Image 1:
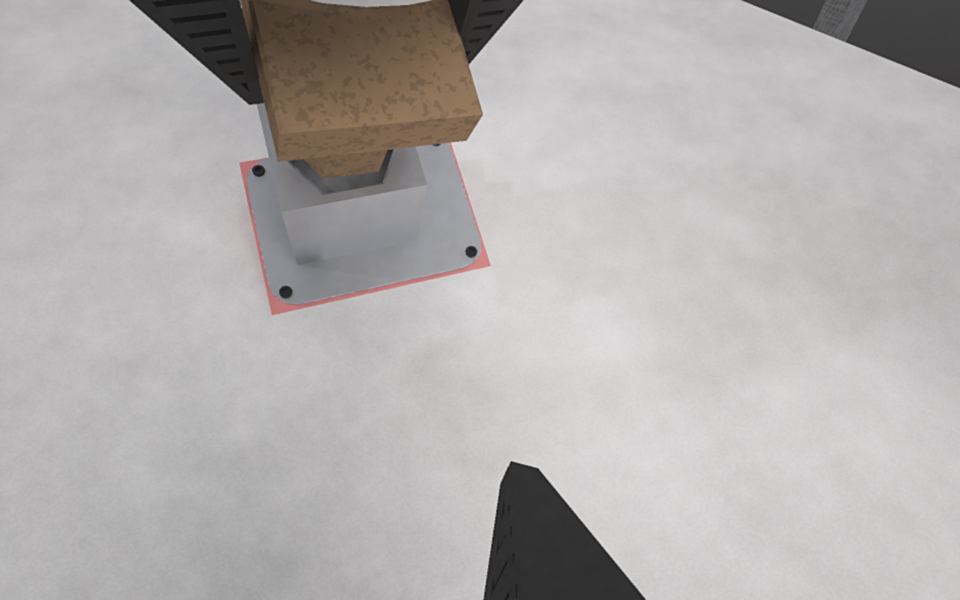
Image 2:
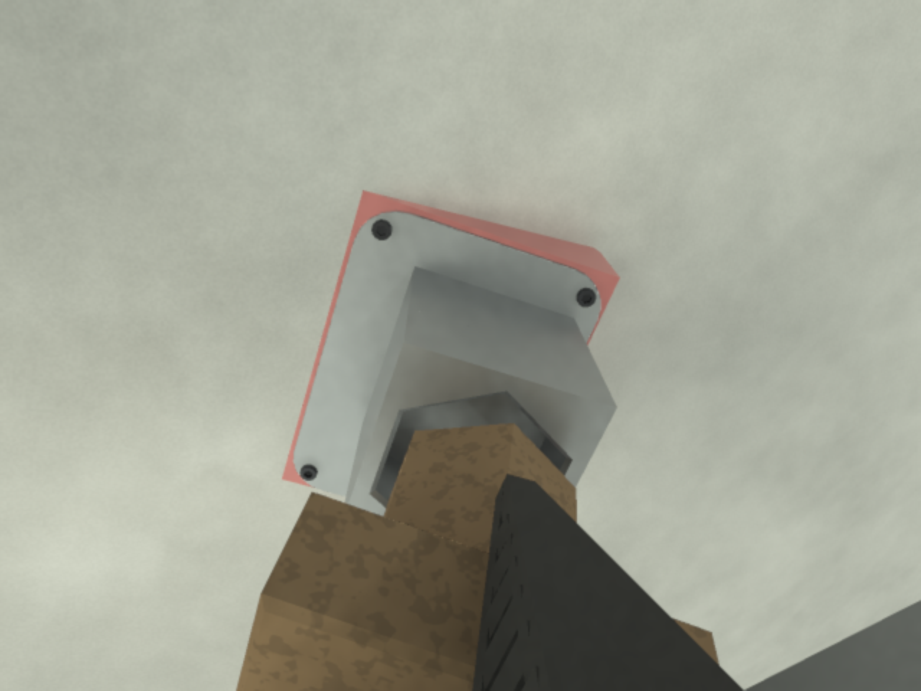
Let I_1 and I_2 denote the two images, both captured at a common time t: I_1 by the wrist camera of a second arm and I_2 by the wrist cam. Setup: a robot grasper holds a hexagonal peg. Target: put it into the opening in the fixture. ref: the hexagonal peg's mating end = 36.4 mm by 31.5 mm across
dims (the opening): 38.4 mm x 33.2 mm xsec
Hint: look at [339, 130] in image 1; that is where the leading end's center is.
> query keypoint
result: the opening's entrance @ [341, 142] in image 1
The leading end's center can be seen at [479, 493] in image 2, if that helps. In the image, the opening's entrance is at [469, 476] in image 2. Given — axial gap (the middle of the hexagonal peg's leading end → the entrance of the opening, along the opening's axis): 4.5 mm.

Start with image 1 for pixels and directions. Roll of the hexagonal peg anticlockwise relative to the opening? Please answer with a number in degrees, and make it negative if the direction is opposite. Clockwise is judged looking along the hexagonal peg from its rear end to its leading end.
0

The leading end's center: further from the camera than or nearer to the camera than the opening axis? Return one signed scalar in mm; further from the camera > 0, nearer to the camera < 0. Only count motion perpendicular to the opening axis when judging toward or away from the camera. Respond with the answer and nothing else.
+1.8

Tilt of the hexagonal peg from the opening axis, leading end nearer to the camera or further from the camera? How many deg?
further, 6°

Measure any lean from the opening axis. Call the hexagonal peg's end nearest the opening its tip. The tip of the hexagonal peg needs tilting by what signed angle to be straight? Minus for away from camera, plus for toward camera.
+6°
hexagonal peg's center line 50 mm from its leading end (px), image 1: [361, 33]
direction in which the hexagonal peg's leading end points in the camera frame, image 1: [-0.32, 0.23, 0.92]
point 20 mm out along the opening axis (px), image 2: [474, 550]
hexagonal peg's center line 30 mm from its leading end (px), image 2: [456, 633]
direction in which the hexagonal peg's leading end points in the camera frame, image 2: [0.14, -0.49, 0.86]
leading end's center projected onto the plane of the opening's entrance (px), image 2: [478, 479]
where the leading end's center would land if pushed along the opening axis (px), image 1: [340, 138]
